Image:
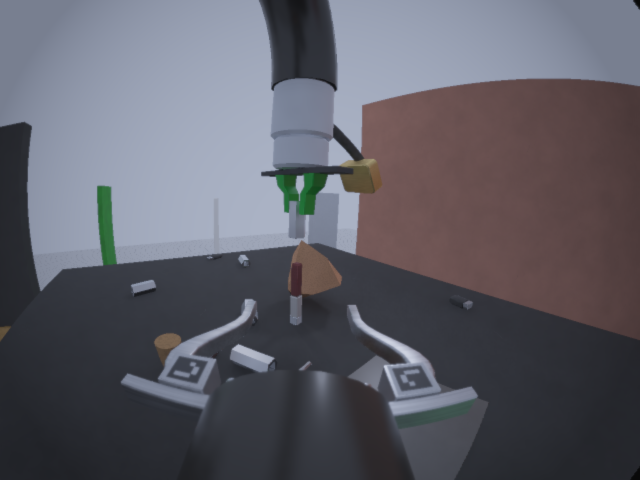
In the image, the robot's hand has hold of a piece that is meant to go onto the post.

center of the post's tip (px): [296, 263]
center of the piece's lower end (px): [296, 237]
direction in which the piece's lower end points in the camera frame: [-0.04, 0.98, 0.18]
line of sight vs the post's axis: 74°
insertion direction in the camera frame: [-0.04, 0.98, 0.18]
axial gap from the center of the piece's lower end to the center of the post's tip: 29 mm
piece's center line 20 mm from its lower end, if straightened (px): [297, 219]
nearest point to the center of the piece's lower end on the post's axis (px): [297, 237]
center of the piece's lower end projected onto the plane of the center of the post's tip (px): [296, 262]
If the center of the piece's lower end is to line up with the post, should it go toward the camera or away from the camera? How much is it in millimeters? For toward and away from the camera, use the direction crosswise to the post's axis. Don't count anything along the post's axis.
Unclear from this view: somewhere between 14 mm toward and 4 mm away. A closer look or another angle would help.
